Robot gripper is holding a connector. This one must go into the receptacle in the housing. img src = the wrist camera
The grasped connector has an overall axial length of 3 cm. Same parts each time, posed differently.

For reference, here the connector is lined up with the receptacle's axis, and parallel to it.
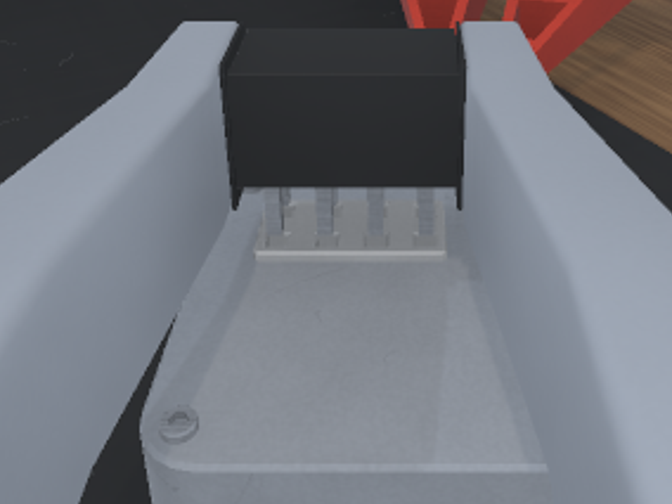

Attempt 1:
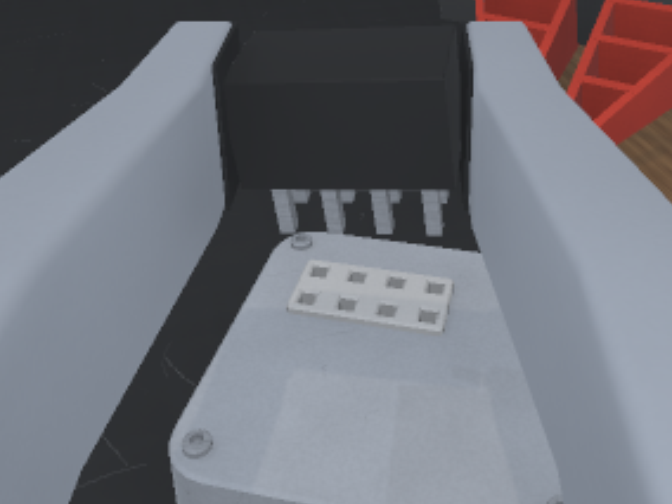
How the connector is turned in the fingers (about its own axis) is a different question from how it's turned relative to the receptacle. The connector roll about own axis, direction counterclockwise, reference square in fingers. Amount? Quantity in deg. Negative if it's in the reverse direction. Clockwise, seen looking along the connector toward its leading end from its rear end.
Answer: -8

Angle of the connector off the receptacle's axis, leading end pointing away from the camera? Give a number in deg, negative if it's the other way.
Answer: +2

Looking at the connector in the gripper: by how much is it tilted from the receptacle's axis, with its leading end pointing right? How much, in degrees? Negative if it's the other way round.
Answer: +6

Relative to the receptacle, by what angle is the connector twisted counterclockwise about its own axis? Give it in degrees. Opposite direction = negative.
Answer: +3

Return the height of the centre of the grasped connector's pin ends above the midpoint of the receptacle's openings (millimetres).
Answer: 29.6 mm

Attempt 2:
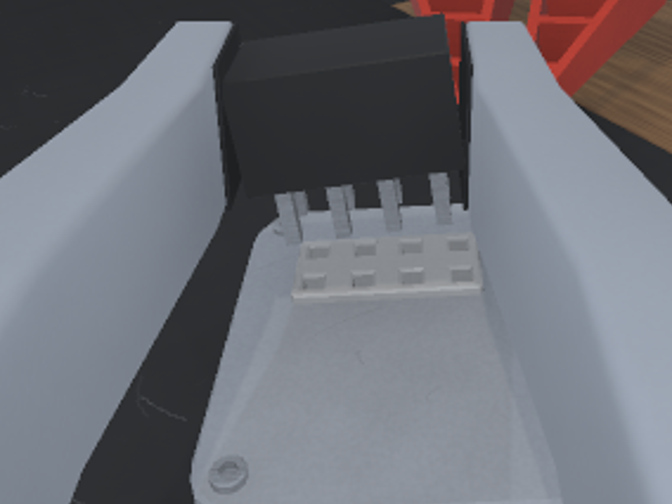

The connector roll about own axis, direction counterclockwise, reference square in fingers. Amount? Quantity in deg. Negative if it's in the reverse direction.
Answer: 0

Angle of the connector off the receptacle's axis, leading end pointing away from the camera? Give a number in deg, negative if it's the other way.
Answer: -2

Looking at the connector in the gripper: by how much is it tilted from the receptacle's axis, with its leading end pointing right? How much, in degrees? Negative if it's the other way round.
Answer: +5

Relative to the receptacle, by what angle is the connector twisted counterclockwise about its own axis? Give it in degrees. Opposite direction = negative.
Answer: 0

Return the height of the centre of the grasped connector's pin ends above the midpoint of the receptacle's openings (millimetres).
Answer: 9.1 mm

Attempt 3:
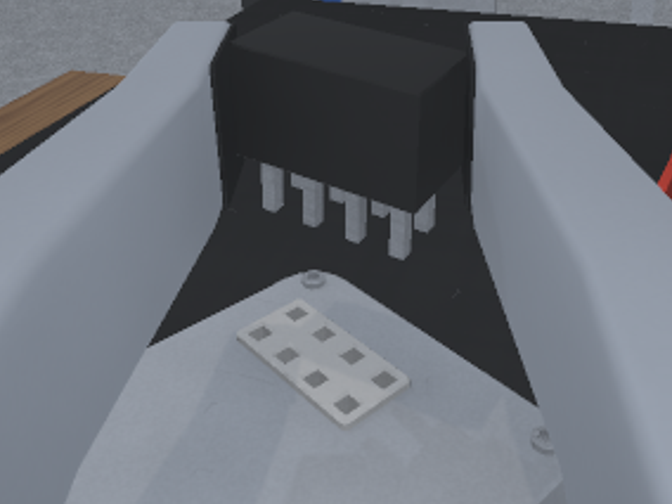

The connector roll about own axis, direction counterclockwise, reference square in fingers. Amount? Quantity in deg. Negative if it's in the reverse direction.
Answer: -28

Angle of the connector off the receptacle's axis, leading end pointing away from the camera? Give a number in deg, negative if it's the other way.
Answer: +4

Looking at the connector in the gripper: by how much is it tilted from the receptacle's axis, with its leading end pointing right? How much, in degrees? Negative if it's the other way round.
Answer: -2

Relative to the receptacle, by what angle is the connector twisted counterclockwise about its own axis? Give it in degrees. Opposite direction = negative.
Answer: +18

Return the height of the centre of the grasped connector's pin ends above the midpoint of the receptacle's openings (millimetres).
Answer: 26.2 mm

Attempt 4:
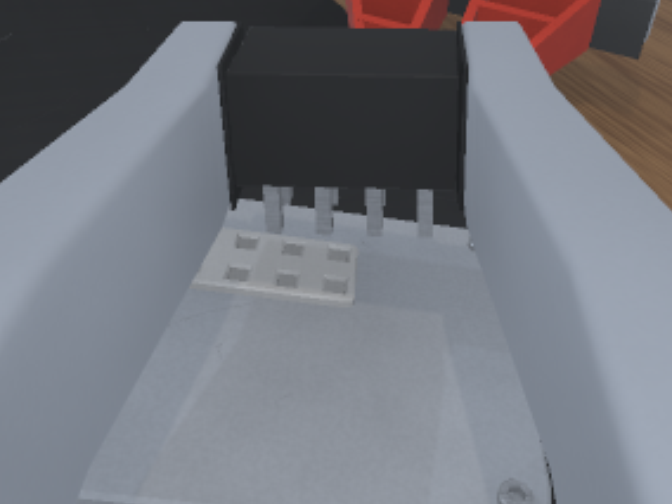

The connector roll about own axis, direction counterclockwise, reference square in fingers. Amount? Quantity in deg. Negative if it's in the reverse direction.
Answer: -2

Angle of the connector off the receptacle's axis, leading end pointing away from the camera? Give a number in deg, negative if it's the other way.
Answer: 0

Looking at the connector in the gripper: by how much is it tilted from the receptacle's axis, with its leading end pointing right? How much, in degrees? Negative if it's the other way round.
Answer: +9

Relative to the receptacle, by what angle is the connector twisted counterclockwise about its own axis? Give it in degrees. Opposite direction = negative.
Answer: -2

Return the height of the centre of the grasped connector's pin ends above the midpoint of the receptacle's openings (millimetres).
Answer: 11.2 mm

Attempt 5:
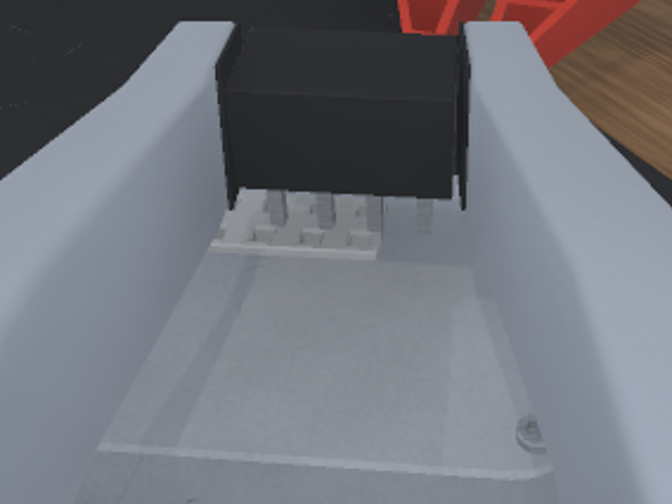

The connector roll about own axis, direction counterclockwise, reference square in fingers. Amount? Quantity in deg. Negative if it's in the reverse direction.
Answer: -5

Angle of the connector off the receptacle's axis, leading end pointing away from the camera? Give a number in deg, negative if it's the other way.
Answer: +9

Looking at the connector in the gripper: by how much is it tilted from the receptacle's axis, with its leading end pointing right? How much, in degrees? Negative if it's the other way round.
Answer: +2

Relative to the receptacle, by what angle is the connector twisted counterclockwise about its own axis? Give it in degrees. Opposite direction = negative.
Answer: -1

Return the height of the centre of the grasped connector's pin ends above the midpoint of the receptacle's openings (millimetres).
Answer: 1.8 mm

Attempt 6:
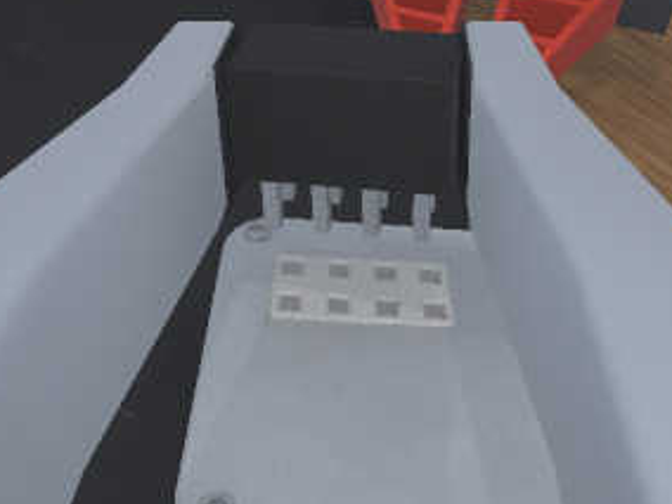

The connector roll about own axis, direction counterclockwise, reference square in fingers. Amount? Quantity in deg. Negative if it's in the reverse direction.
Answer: -8

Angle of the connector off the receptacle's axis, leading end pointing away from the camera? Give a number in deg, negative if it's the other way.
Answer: -3

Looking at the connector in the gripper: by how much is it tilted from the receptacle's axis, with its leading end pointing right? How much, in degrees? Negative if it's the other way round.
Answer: +8

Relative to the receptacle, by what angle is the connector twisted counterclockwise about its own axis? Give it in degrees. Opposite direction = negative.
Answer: -12

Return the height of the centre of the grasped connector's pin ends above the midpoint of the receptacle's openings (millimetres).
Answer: 12.9 mm
